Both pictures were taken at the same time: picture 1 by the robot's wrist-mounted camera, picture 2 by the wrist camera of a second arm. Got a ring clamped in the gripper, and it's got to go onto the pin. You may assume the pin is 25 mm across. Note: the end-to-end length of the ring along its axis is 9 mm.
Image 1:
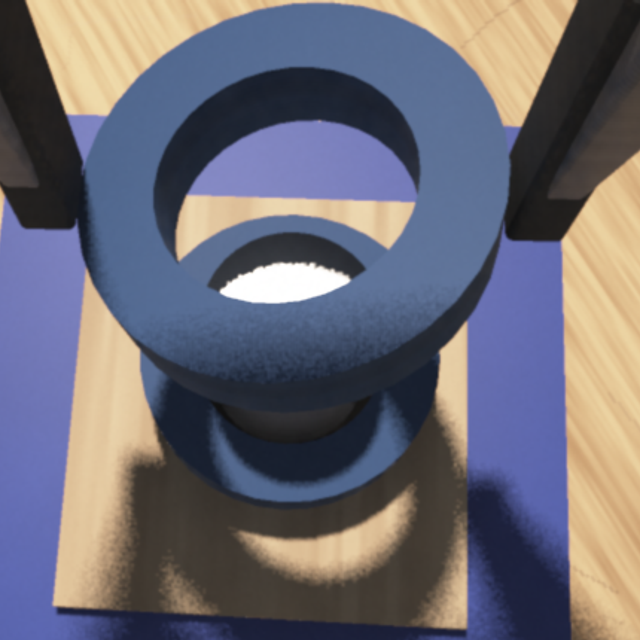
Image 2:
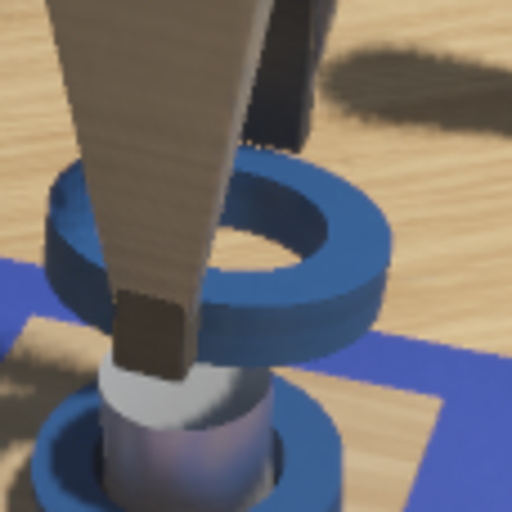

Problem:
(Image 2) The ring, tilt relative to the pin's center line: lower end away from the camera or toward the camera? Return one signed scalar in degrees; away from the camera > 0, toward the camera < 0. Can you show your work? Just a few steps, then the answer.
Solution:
If it were straight, the ring would be seen about 53° from end-on
It's seen about 61° from end-on
Its tail end leans 61 - 53 = 8° away from the camera, so its lower end points toward the camera
=> -8
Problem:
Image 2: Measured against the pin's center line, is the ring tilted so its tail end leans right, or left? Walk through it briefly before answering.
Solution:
Lower end at [214, 277]
10 mm back along its center line: [223, 211]
If it were straight, that would be at [213, 216]
The difference has a component of 10.1 px right
At about 7.49 px/mm, that's 10.1 / 7.49 = 1.3 mm
Its tail end leans asin(1.3 / 10) = 7° that way, so its lower end points left
=> Right
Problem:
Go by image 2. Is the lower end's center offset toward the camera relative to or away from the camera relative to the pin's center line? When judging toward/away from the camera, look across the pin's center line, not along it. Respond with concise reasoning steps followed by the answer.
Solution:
Image 2: lower end at [214, 277], pin at [186, 373]
Image 1: lower end at [294, 225], pin at [291, 316]
Let g be the gap along the axis, d the offset away from image 2's camera, and s the offset to the right in image 2
s ≈ 4.4 mm
In image 2 it looks 13.0 mm out along the axis: 0.77 g + 0.64 d - 0.01 s = 13.0
In image 1 it looks -0.1 mm across the axis (right is positive): -0.94 d - 0.34 s = -0.1
Solving: g = 18.2 mm, d = -1.5 mm
=> Toward
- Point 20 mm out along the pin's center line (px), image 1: [294, 255]
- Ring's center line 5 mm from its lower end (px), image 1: [288, 201]
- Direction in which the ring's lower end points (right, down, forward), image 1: [0.20, 0.29, 0.94]
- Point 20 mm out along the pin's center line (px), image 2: [182, 259]
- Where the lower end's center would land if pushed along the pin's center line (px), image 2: [216, 379]
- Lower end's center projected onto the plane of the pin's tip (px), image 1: [291, 285]
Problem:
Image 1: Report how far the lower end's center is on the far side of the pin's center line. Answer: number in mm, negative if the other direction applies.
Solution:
+4.6
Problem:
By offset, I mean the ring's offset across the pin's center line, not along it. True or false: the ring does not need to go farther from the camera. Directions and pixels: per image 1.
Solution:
True
